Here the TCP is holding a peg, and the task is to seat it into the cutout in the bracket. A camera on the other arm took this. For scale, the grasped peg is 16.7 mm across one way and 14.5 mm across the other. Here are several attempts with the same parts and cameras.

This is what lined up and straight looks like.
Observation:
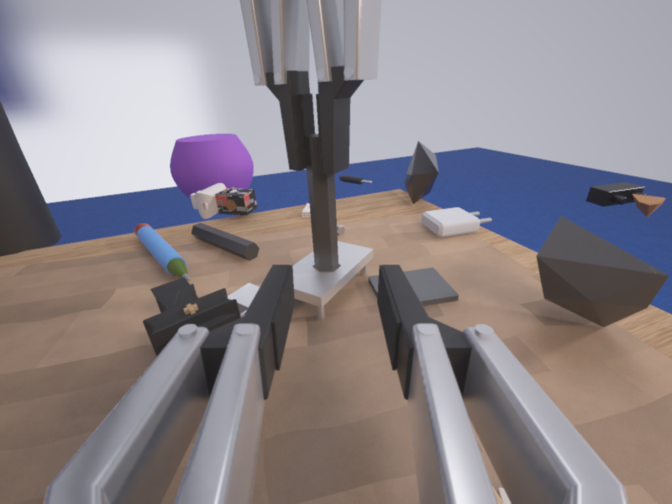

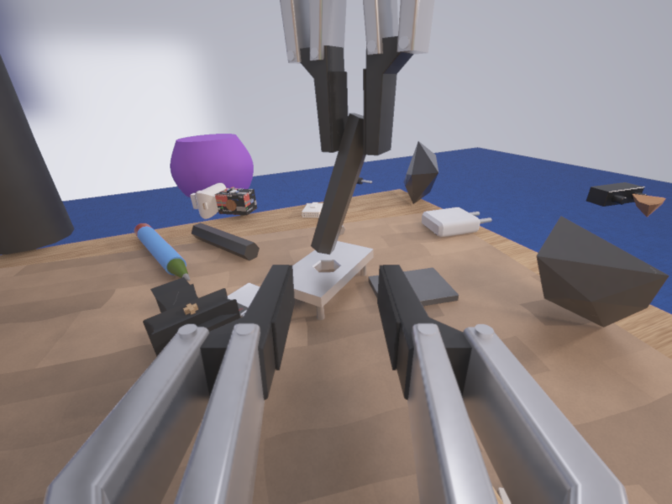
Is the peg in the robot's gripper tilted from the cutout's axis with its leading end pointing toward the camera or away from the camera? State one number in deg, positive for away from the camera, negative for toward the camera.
+4.4
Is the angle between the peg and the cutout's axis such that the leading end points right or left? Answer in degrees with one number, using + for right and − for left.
-18.7
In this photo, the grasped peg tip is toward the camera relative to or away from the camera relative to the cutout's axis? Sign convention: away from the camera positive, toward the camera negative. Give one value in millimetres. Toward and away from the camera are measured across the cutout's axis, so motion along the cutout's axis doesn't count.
+1
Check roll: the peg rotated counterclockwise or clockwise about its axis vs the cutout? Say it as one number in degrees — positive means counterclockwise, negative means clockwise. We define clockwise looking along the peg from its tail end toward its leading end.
+10.9
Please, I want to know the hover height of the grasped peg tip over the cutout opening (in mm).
14 mm

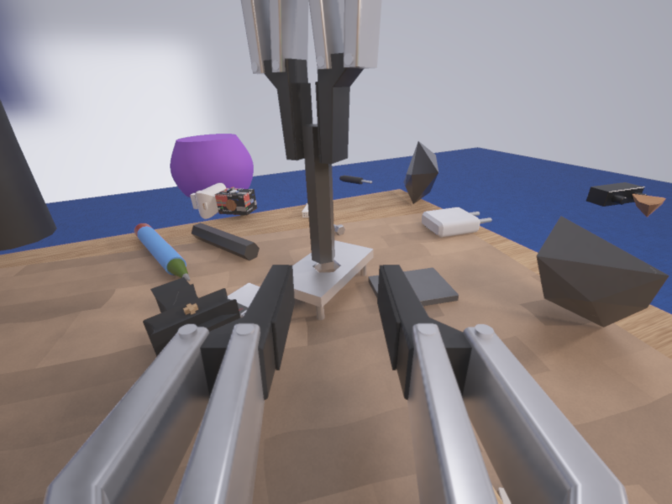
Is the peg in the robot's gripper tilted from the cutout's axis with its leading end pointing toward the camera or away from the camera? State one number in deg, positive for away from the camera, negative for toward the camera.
-0.1
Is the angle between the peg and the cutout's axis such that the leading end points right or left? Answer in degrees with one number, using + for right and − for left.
-0.8
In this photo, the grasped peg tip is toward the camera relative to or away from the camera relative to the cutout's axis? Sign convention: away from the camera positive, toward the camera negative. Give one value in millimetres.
+1
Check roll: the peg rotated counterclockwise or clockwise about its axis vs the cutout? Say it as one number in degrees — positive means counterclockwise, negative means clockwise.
+19.1
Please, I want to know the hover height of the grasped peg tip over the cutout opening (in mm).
6 mm

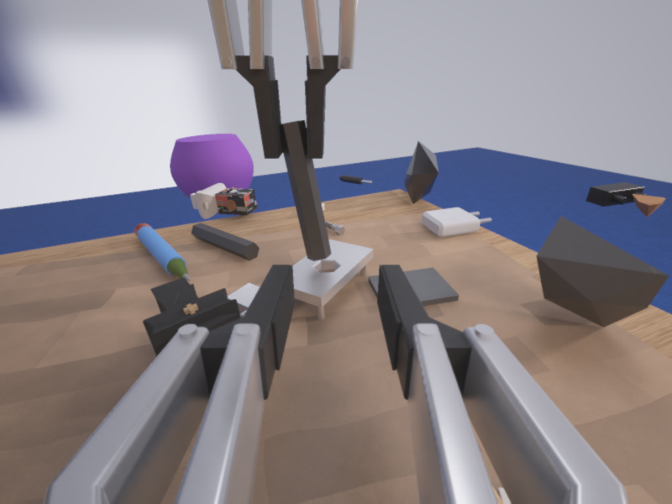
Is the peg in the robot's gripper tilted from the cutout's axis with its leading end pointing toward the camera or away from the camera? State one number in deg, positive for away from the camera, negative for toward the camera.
-7.2
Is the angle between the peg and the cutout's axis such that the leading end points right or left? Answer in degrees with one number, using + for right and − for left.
+7.3
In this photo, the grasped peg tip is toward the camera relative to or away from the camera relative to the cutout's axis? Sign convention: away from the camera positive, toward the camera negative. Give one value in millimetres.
0
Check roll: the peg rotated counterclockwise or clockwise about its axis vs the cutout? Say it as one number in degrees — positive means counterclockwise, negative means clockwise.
+7.0
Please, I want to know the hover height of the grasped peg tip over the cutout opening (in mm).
8 mm

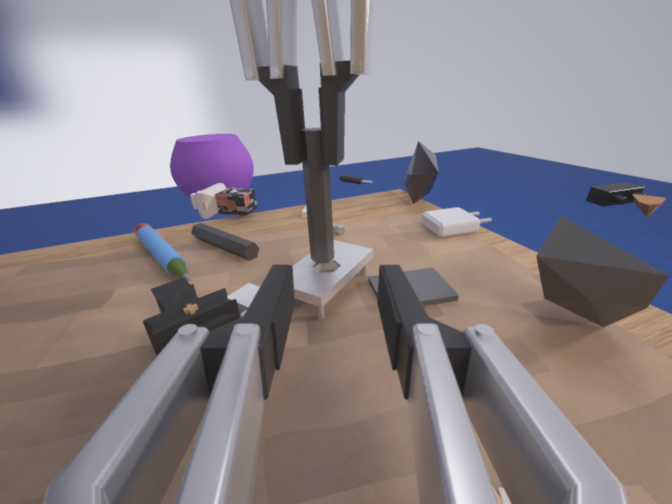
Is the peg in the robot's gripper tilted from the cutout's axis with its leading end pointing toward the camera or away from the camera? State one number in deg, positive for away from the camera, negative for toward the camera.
0.0
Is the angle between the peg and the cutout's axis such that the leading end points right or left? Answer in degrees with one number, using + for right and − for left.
0.0
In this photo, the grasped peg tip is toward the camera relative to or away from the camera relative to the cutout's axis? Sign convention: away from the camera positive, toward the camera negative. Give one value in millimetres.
+6
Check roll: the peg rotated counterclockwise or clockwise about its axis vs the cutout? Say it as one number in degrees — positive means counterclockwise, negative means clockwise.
+2.0
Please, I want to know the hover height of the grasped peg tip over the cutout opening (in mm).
3 mm

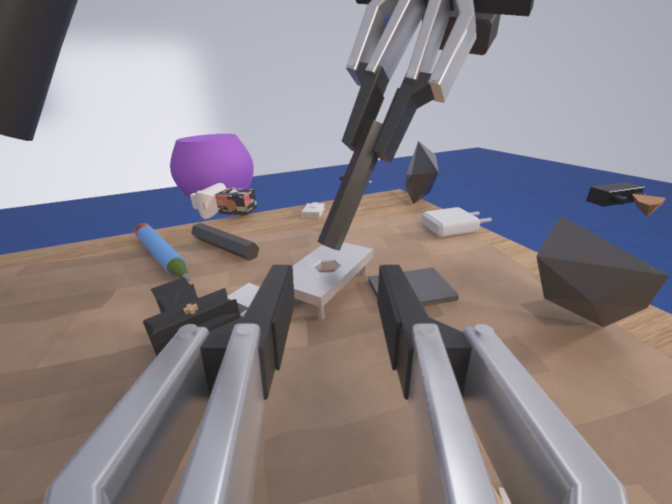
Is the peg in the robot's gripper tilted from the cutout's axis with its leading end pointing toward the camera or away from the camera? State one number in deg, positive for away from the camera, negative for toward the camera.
-19.5
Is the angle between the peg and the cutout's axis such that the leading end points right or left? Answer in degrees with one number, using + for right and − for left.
-25.8
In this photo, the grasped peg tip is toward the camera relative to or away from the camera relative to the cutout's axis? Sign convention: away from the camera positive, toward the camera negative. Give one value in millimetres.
+3
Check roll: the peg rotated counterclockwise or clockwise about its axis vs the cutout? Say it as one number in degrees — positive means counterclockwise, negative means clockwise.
+0.3
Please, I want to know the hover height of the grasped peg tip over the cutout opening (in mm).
14 mm

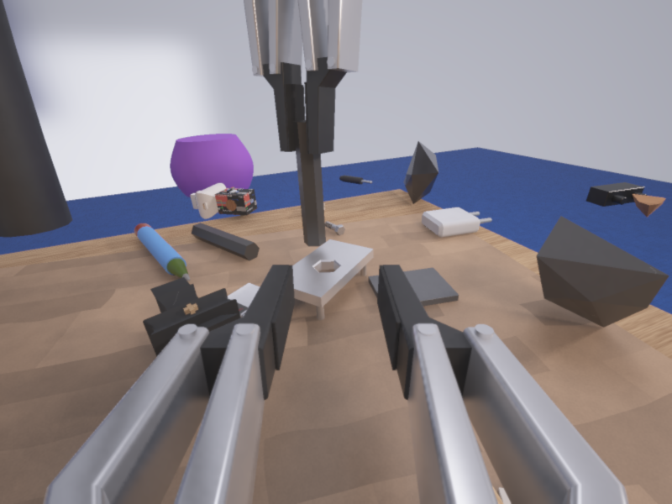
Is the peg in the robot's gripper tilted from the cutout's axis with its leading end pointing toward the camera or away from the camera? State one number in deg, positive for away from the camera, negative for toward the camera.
-0.5
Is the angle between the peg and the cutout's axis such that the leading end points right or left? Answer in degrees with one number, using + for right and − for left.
-0.3
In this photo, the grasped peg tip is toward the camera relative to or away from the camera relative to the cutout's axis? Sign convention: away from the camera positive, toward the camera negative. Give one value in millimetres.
+28
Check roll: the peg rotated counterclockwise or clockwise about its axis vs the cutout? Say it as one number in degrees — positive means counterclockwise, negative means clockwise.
-1.8
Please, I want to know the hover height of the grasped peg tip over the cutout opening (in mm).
6 mm

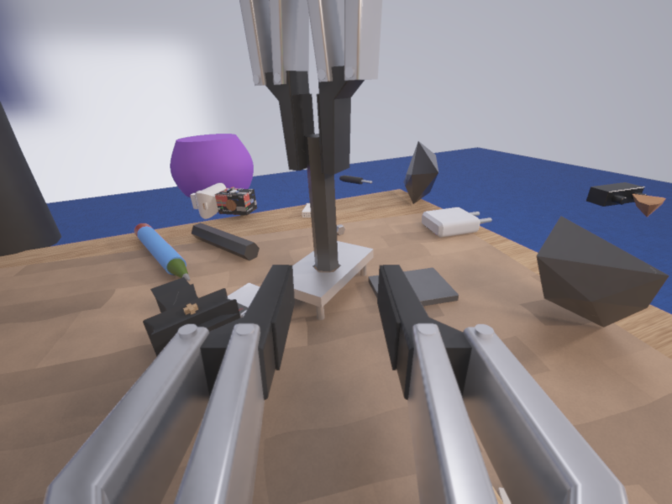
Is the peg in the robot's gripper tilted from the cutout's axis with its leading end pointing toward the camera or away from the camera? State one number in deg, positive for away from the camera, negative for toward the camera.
0.0
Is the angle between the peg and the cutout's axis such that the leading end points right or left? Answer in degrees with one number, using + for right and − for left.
0.0
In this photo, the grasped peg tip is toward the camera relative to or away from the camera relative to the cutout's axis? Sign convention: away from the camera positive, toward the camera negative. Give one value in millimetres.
0
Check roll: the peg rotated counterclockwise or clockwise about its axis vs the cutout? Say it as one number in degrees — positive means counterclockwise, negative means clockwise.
-10.2
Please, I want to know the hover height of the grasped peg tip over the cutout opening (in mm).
0 mm
